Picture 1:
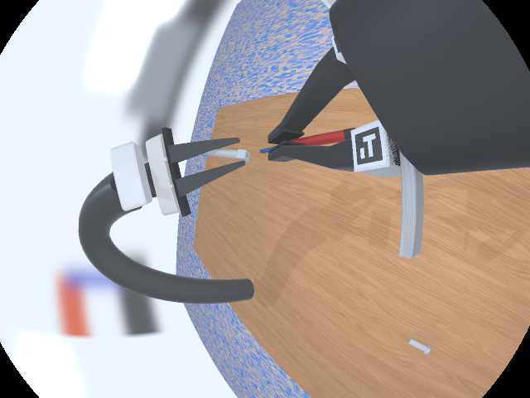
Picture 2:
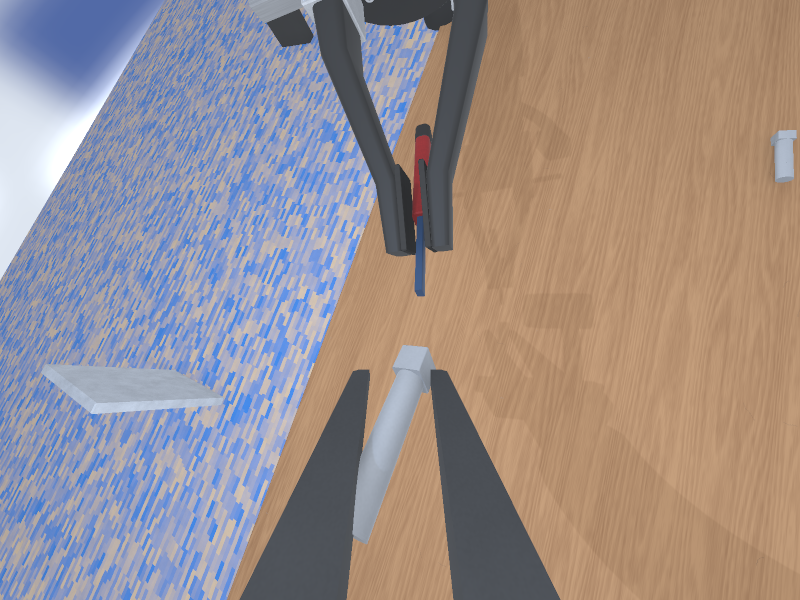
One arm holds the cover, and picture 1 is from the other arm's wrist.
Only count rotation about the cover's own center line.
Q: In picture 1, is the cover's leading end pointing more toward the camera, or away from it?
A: Toward

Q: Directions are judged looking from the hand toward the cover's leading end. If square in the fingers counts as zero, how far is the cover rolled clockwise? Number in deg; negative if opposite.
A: -19

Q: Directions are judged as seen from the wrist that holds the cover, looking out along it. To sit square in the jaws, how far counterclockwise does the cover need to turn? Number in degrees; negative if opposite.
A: -19

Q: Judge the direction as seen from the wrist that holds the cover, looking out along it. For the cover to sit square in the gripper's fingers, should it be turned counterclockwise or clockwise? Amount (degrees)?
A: Clockwise, 19°

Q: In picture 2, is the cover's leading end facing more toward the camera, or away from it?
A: Away
